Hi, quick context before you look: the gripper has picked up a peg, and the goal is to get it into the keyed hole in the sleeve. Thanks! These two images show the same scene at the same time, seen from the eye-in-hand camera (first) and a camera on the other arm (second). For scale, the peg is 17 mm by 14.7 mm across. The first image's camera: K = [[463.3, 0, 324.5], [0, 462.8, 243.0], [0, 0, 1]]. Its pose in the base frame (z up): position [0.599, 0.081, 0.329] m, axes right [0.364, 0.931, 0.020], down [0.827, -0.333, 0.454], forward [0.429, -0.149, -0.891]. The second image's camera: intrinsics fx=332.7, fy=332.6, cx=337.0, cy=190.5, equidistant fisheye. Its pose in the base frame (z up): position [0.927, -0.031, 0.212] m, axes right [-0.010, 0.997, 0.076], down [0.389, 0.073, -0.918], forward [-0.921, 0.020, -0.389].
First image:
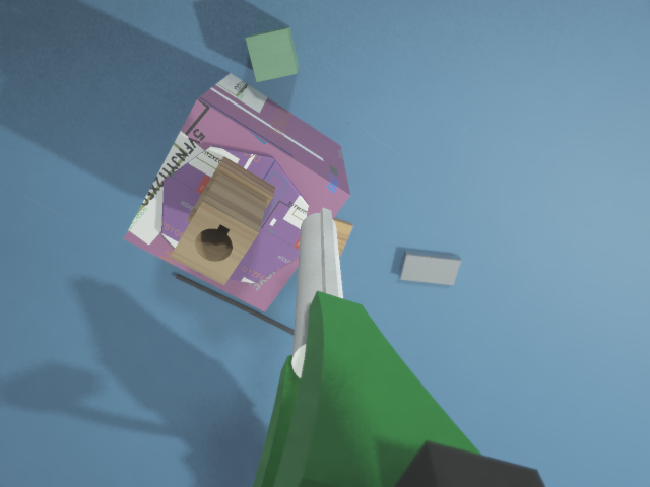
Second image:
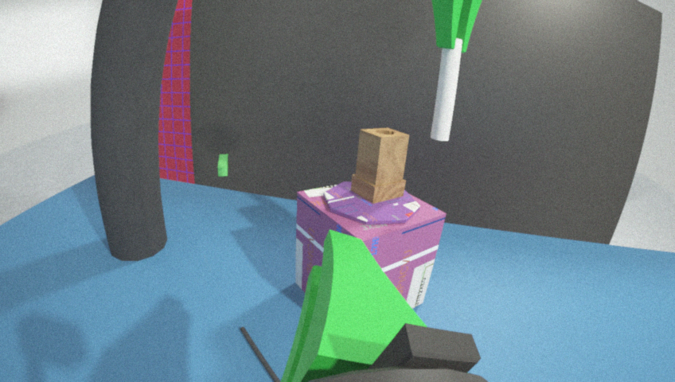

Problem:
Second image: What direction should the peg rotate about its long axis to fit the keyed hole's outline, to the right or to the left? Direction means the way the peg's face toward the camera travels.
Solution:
left
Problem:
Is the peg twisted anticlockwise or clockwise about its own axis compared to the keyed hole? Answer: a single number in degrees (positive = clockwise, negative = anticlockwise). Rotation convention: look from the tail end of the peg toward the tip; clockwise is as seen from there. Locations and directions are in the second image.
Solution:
-13
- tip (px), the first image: [318, 229]
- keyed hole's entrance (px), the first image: [213, 245]
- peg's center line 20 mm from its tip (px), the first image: [318, 252]
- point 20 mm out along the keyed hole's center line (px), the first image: [203, 269]
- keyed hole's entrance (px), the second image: [384, 132]
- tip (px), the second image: [439, 138]
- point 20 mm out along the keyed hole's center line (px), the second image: [387, 107]
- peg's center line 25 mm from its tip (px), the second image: [444, 107]
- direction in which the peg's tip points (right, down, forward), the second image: [-0.08, 0.92, 0.39]
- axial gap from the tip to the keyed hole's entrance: 1.4 mm
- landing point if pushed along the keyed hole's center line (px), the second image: [439, 140]
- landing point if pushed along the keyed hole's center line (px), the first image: [318, 228]
